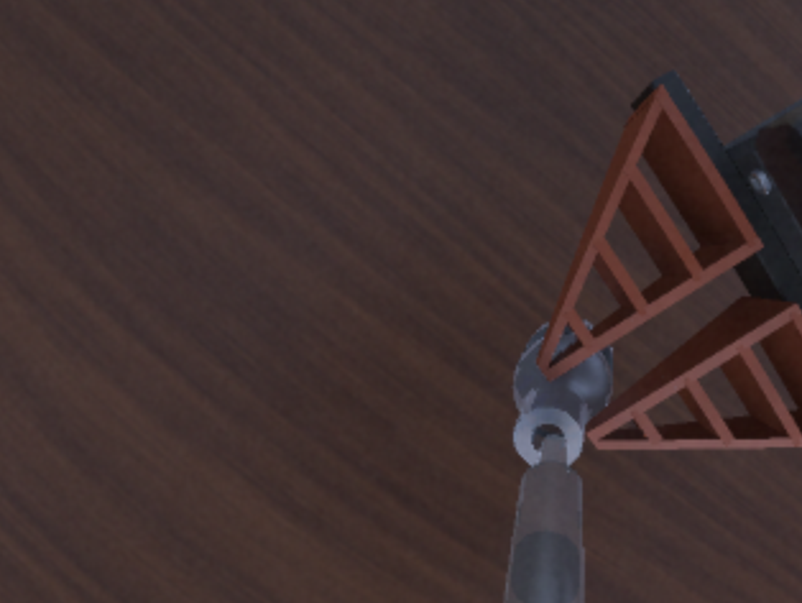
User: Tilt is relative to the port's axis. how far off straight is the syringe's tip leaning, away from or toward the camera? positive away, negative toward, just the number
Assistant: -3°

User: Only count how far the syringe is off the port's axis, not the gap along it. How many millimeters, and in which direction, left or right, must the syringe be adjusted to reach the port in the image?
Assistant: 1.5 mm, left

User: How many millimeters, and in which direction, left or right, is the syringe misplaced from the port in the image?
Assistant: 1.5 mm, right

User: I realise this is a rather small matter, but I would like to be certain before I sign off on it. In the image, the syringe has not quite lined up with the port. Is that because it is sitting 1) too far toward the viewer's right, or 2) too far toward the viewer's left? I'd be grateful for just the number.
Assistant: 1

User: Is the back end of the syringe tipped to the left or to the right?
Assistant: right
